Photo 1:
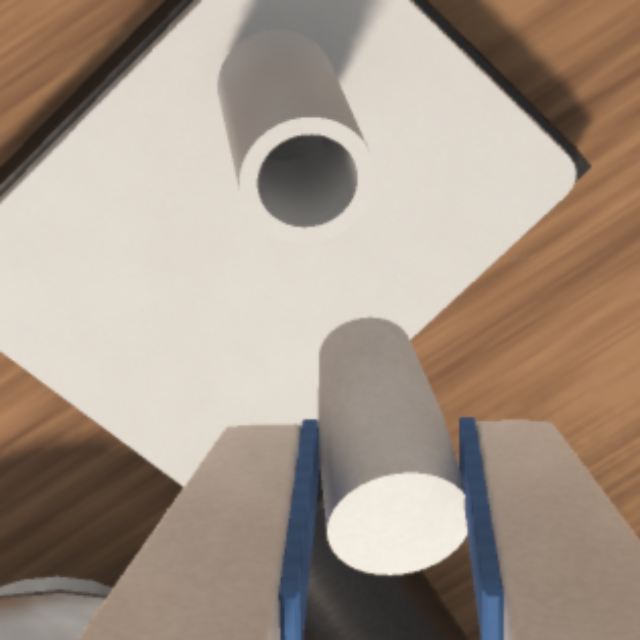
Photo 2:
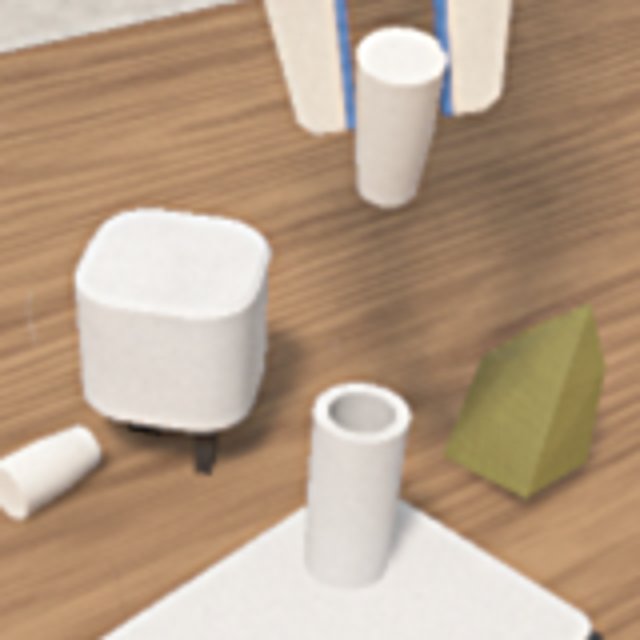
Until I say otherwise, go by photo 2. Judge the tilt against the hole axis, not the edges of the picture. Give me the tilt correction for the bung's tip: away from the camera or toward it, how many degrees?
Toward the camera, 12°

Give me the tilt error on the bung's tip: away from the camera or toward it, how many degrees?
Away from the camera, 12°
